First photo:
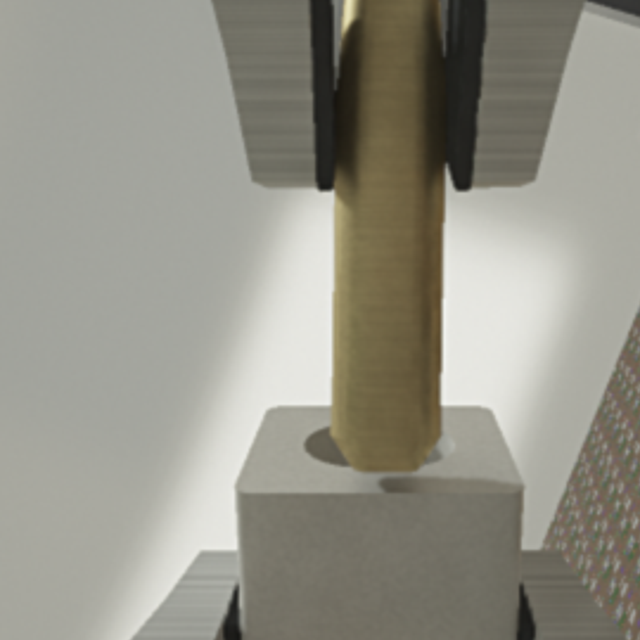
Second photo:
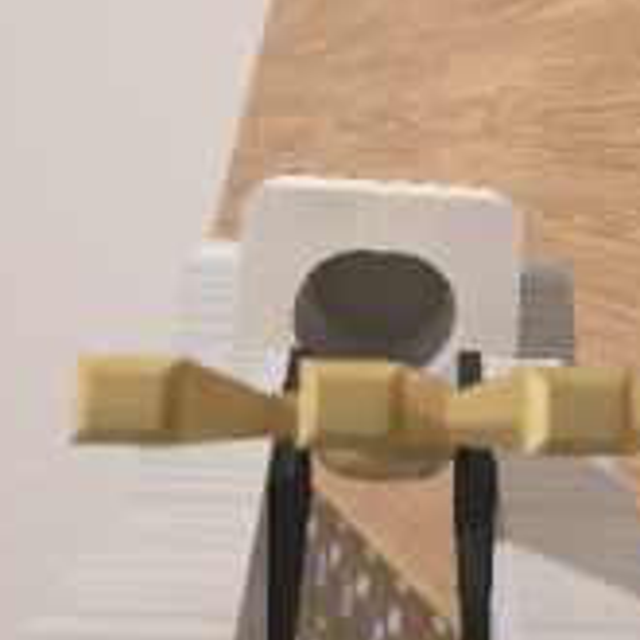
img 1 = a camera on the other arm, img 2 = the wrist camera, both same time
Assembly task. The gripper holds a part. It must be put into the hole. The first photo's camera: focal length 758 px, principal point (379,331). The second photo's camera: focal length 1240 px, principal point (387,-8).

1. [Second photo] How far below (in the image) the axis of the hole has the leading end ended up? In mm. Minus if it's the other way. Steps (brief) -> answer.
Leading end at (376,426), hole at (376,319)
Gap along the axis ≈ 1.6 mm
Pushed straight in, it lands at (376,422)
Its miss has a component of 103.3 px toward the bottom of the picture
Scale that way ≈ 8.63 px/mm
Offset = 103.3 / 8.63 = 12.0 mm
Answer: 12.0
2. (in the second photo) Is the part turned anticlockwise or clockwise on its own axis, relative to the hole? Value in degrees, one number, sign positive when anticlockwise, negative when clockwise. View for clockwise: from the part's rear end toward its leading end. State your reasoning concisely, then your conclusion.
Across its leading end, its midline runs from (375,450) to (376,401)
Matched to the hole, that would run from (374,450) to (377,401)
So it's rolled about 2° anticlockwise
Answer: 2
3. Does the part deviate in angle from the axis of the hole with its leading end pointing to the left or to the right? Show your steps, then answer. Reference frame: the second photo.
Leading end at (376,426)
50 mm back along its center line: (387,423)
If it were straight, that would be at (368,577)
The difference has a component of 18.2 px to the right
At about 12.67 px/mm, that's 18.2 / 12.67 = 1.4 mm
Its rear end leans asin(1.4 / 50) = 2° that way, so its leading end points to the left
Answer: left
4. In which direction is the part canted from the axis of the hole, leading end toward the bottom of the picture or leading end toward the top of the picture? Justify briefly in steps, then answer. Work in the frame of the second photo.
Leading end at (376,426)
50 mm back along its center line: (387,423)
If it were straight, that would be at (368,577)
The difference has a component of 148.8 px toward the top of the picture
At about 13.24 px/mm, that's 148.8 / 13.24 = 11.2 mm
Its rear end leans asin(11.2 / 50) = 13° that way, so its leading end points toward the bottom of the picture
Answer: down
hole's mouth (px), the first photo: (379,443)
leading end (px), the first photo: (385,468)
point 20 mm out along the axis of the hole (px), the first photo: (379,296)
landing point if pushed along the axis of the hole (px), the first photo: (385,481)
